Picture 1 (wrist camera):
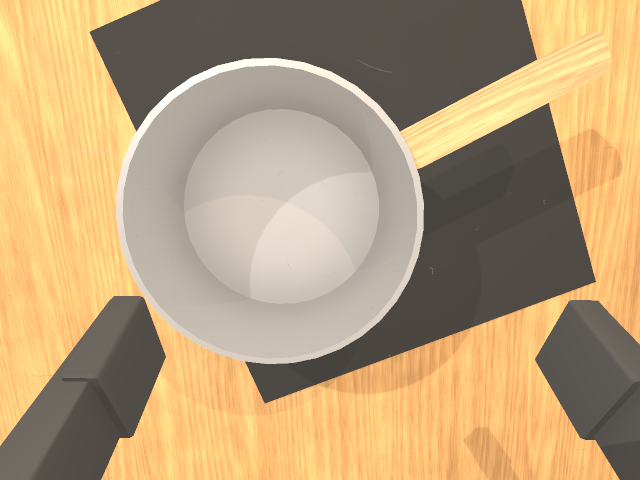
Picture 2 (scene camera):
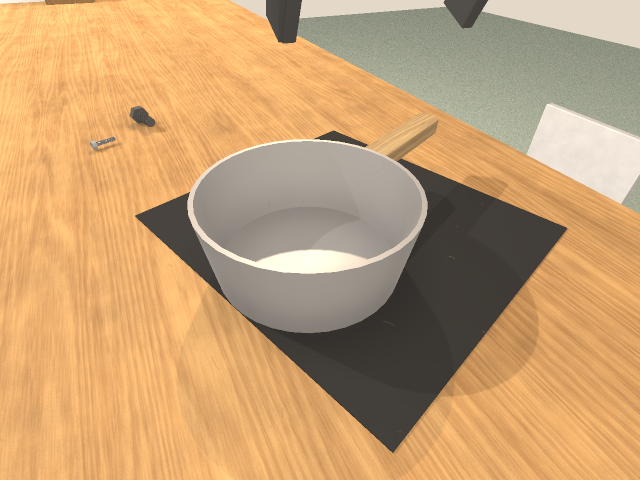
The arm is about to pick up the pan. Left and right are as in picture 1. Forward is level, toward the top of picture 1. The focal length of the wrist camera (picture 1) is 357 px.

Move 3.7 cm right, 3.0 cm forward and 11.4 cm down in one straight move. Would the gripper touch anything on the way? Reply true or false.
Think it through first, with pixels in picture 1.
Path of the gripper's tip: [354, 329] to [400, 189]
Height above the table: 17.0 cm to 5.6 cm
Nothing is in the way.
Answer: false
